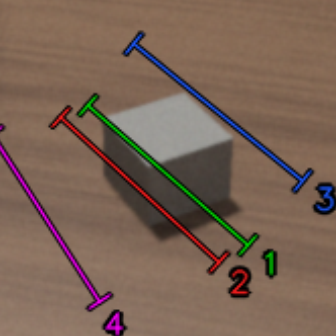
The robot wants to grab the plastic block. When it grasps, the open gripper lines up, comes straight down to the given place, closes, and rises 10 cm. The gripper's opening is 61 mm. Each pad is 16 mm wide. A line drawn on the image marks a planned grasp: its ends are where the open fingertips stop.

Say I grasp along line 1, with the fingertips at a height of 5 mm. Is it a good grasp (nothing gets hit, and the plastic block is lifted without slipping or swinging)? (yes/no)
yes
